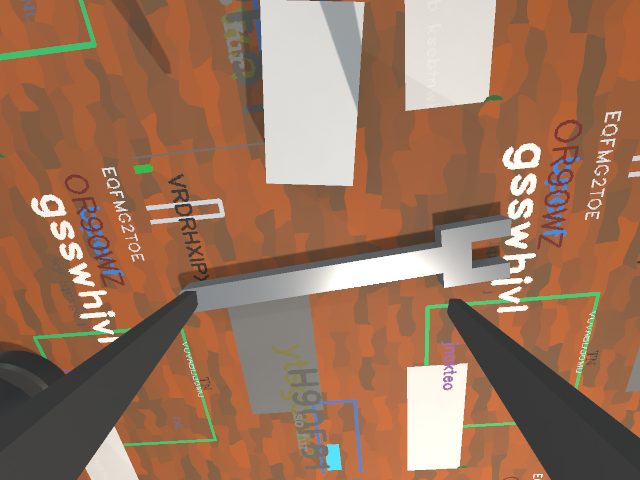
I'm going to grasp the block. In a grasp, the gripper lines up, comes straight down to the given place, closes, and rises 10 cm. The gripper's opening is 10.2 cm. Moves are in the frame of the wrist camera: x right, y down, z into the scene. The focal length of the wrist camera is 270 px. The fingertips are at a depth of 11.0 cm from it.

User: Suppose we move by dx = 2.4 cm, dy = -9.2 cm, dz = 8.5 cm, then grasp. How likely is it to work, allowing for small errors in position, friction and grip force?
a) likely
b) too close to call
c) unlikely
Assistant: c

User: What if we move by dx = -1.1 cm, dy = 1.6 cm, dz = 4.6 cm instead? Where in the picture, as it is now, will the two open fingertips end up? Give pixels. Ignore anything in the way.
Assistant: (214, 308) and (391, 313)

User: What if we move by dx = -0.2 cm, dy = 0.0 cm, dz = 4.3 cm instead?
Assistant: (228, 281) and (409, 286)
